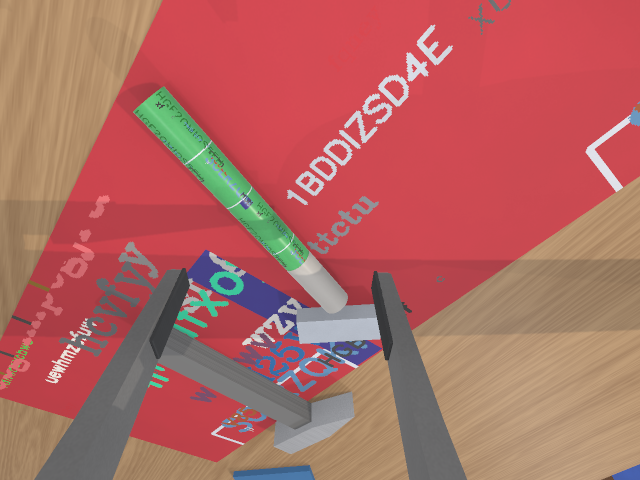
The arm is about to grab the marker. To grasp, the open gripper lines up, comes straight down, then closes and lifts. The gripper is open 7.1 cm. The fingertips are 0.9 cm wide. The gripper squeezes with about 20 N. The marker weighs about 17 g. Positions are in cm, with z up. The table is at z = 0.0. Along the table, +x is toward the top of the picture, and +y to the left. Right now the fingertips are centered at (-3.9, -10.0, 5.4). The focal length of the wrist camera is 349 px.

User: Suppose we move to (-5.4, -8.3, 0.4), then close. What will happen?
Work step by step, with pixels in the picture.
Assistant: Open fingertips: (189, 234) and (324, 237)
Their height above the table: 0.4 cm
Way in: clear.
The fingers overlap it by 1.3 cm from their tips.
Width at the pads: 2.3 cm
Once gripped, the pads press on it head-on.
Weight: about 17 g
Center of mass: (261, 221), 1.5 cm horizontally from the middle of where it's gripped
The pads can hold that.
Answer: It's held firmly, and lifts cleanly.
